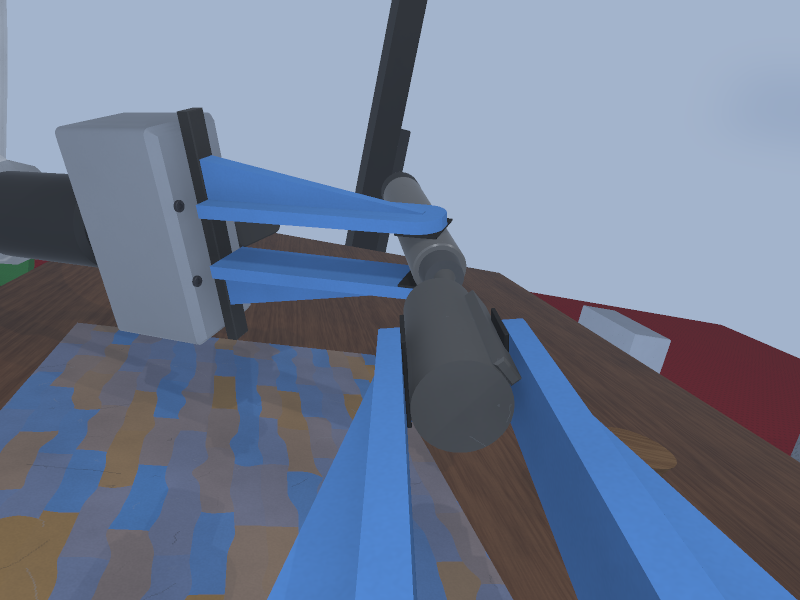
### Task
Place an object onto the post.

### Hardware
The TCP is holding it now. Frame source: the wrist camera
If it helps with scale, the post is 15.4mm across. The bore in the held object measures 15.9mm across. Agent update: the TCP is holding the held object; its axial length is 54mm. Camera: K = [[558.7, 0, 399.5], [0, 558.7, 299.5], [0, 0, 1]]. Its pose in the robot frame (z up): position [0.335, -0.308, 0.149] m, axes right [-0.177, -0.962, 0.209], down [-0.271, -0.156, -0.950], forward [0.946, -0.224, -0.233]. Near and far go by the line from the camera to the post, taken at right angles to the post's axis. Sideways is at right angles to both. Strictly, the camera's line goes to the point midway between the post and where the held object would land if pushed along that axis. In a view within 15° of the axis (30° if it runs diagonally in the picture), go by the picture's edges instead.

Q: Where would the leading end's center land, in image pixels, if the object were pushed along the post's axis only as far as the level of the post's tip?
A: (420, 269)

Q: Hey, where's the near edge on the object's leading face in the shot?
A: (424, 280)

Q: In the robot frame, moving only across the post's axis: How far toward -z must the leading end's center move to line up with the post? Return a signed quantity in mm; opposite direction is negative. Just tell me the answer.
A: 3.8

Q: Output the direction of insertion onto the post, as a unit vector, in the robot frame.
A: [0.98, 0.00, 0.19]

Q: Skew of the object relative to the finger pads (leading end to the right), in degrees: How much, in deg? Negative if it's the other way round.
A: 0

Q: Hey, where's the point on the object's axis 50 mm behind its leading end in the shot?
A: (459, 397)

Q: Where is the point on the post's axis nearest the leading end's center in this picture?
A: (469, 328)

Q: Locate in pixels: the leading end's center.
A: (438, 311)

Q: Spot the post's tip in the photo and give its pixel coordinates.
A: (447, 285)

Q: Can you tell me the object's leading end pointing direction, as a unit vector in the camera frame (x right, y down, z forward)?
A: [-0.02, -0.32, 0.95]

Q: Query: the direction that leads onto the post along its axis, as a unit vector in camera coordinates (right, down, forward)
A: [-0.13, -0.44, 0.89]

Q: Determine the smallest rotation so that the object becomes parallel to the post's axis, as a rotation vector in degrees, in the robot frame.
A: [-2, -6, 8]

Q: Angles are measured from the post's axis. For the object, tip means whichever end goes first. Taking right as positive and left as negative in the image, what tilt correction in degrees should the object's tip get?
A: -3°

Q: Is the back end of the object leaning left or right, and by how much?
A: Left, 3°

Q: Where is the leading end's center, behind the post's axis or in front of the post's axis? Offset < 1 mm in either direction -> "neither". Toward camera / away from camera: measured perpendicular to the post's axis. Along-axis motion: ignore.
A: In front

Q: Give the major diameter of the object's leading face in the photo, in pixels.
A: 70 px

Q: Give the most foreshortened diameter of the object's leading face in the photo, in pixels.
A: 65 px

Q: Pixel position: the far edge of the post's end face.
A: (450, 290)

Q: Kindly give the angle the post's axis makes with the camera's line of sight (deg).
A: 28 deg

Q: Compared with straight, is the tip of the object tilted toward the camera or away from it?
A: The tip is tilted 10° away from the camera.

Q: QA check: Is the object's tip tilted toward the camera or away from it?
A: The tip is tilted 10° away from the camera.

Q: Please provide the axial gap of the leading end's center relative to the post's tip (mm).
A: 29.7 mm
